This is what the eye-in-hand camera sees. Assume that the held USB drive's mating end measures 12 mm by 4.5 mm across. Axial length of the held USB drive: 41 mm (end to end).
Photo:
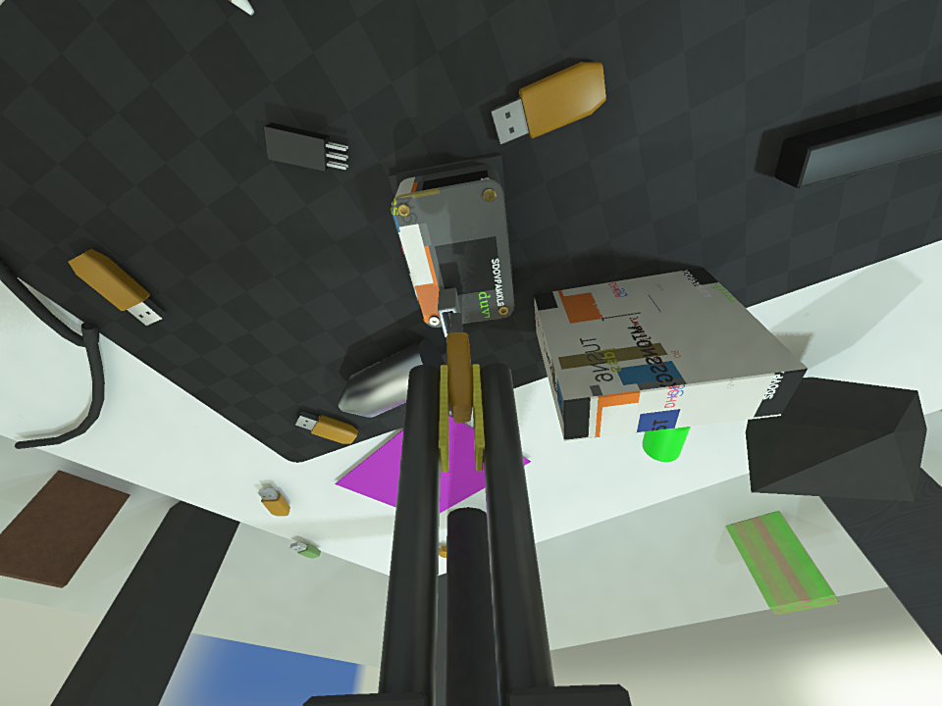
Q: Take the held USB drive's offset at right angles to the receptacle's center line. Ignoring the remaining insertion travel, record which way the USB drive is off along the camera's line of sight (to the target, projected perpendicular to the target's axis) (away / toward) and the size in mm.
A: Toward, 8 mm

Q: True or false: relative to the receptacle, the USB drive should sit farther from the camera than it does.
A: True

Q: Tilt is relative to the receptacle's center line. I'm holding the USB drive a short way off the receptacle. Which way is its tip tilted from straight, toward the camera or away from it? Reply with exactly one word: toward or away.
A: toward

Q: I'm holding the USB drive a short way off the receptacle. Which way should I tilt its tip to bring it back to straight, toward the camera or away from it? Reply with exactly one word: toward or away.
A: away

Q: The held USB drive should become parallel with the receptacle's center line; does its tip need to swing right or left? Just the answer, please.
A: right

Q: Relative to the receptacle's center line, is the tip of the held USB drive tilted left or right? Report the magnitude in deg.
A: 3 degrees left
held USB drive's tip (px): (456, 322)
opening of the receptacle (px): (449, 323)
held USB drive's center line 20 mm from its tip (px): (458, 362)
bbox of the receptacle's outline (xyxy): [441, 310, 458, 335]
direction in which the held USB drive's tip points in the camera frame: [-0.07, -0.79, 0.61]
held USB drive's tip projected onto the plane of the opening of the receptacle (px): (456, 307)
